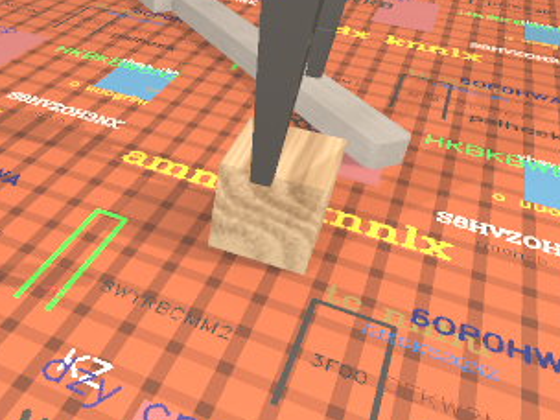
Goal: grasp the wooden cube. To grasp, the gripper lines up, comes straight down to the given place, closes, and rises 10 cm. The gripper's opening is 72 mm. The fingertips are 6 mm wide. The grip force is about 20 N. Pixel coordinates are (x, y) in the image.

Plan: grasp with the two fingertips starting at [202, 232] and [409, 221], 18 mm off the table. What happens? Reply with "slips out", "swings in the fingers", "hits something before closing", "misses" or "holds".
slips out
